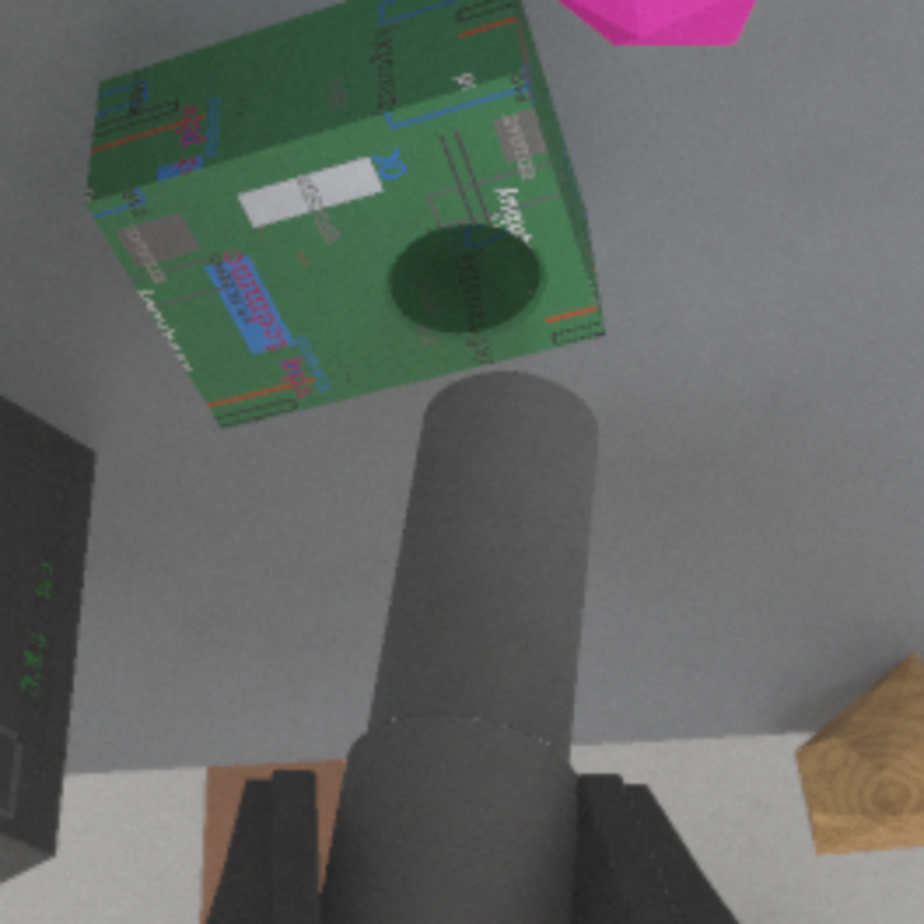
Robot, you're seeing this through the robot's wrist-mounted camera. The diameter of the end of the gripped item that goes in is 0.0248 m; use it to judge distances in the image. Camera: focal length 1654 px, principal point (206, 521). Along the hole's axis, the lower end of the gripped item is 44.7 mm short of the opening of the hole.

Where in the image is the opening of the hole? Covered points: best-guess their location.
(464, 284)

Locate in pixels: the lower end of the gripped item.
(511, 422)

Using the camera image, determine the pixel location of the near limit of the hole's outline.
(459, 229)

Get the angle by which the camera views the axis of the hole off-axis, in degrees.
44 degrees

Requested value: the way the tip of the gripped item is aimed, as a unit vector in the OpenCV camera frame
[0.21, -0.77, 0.60]

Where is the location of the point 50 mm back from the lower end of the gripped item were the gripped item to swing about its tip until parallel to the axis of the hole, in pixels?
(542, 725)

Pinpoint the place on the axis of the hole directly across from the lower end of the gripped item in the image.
(482, 493)

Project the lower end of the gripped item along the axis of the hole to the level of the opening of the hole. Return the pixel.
(489, 211)

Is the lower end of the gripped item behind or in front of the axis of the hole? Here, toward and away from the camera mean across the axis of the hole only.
in front

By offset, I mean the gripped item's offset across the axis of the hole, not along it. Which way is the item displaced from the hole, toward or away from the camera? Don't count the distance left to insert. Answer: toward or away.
toward

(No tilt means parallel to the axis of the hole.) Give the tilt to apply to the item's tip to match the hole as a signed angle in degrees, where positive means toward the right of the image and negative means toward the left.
-10°

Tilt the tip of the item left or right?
Left
